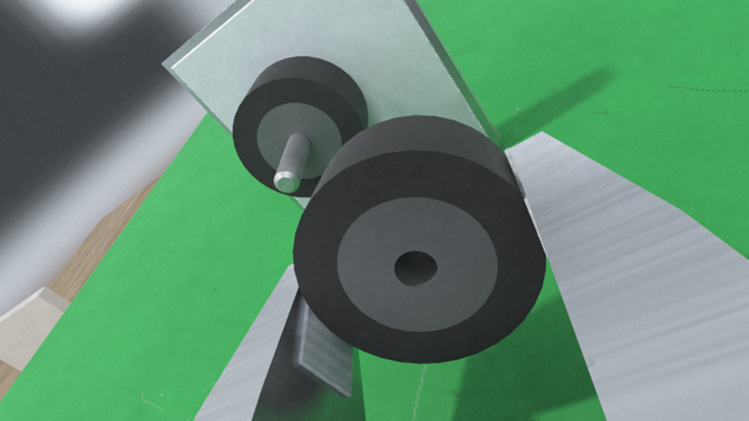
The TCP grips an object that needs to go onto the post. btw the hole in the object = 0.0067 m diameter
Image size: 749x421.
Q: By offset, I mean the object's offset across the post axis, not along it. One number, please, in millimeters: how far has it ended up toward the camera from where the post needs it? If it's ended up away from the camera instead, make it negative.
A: +16.2 mm
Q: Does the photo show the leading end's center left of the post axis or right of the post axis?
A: Right
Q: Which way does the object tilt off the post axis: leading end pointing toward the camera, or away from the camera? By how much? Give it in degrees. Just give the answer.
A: Away, 8°
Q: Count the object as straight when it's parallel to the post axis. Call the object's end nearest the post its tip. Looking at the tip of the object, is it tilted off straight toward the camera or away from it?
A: Away
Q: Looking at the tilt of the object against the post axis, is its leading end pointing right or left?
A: Right
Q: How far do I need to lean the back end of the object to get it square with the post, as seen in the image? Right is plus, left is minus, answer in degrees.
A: 6°
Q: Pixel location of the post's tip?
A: (285, 184)
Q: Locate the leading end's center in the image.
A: (418, 214)
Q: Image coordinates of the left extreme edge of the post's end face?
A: (277, 183)
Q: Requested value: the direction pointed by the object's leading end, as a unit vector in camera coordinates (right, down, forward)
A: [0.10, -0.45, 0.89]
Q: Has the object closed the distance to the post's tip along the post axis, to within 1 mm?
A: No
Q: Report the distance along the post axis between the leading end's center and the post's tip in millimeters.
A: 27.5 mm
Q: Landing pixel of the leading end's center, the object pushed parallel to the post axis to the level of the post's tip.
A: (412, 145)
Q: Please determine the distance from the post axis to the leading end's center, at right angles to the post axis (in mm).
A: 33.3 mm
